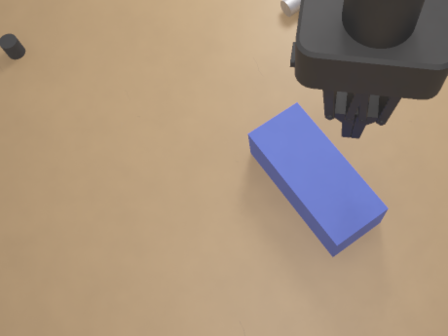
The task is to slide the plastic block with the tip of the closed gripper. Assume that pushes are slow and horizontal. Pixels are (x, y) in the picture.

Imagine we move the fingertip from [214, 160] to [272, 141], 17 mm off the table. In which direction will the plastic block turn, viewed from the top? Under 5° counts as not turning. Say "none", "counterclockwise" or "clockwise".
clockwise
